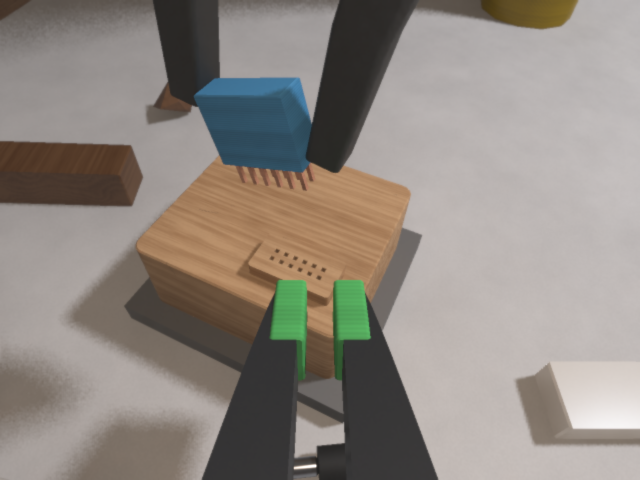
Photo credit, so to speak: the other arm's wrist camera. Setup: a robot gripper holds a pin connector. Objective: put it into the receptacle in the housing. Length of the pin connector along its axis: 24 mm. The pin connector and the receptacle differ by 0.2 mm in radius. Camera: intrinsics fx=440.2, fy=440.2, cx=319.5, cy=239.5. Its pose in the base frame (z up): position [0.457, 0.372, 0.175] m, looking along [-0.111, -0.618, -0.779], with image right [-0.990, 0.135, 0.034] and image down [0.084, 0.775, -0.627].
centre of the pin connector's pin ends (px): [277, 180]
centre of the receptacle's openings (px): [297, 263]
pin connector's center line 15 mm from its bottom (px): [258, 125]
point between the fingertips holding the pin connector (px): [261, 121]
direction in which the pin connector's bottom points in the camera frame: [0.22, 0.71, 0.67]
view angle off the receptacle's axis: 36 degrees
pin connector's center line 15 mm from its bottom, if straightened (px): [275, 129]
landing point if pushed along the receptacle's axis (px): [283, 284]
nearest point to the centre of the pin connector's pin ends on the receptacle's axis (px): [296, 158]

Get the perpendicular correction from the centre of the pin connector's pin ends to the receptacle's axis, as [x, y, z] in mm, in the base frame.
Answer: [-5.2, -7.7, 0.0]

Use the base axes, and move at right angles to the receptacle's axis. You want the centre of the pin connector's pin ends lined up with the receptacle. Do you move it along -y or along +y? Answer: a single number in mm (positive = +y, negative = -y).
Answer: -8

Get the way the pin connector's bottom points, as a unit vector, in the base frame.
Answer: [-0.23, 0.17, -0.96]

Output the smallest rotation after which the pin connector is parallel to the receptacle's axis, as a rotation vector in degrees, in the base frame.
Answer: [-10, -13, 0]

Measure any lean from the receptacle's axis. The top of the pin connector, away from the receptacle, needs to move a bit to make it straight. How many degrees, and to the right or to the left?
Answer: 14° to the right

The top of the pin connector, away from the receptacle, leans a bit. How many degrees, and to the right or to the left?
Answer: 14° to the left

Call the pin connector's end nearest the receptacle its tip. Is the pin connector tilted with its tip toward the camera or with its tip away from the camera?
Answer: It's tilted 9° with its tip toward the camera.

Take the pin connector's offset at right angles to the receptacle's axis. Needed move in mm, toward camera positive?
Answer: -8 mm

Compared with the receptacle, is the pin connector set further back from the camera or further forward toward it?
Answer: Further forward

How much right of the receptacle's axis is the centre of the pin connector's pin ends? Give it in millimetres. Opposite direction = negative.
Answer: -5

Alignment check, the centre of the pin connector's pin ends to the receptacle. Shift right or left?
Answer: right
